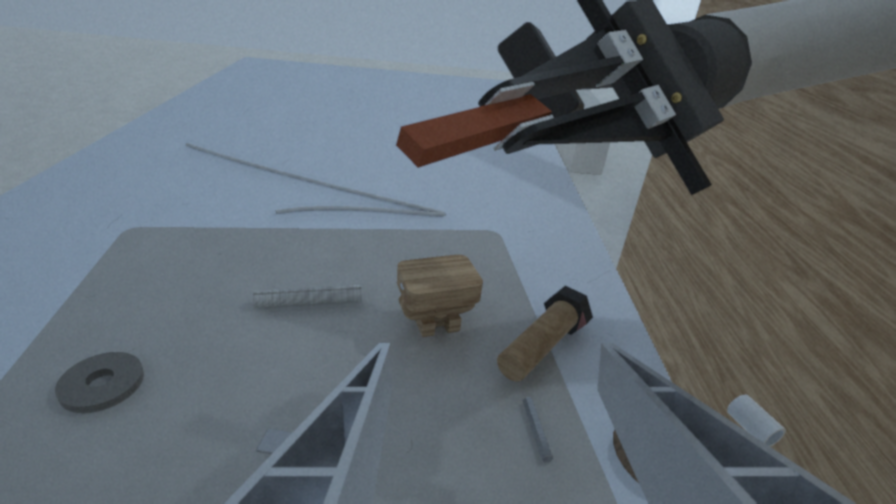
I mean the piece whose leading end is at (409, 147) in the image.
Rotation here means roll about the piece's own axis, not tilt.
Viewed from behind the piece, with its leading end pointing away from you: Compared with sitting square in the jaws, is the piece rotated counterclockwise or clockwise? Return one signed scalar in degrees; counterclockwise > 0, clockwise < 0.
-22
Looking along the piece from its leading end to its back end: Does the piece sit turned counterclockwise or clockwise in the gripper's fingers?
counterclockwise
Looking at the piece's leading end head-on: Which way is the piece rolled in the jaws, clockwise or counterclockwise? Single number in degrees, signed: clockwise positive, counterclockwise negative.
-22
